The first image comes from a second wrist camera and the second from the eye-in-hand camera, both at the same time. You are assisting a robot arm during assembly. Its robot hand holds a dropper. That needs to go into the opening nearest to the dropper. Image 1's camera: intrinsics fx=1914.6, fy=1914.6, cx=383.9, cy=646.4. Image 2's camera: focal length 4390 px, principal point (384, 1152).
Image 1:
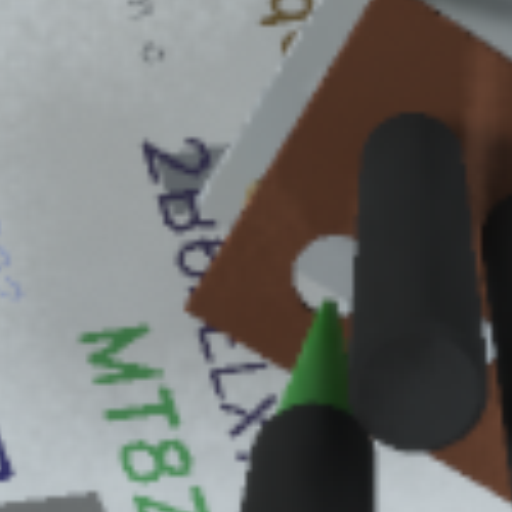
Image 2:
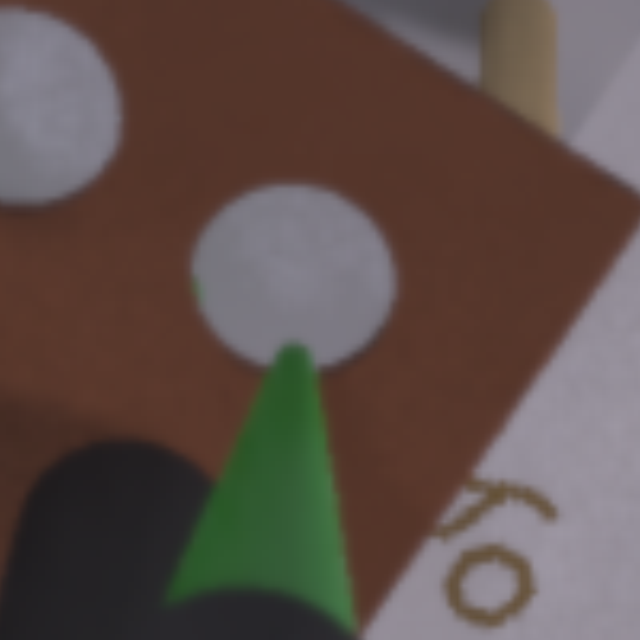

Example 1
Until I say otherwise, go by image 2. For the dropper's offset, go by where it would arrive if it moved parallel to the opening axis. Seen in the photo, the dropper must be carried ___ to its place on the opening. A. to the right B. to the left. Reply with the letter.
B
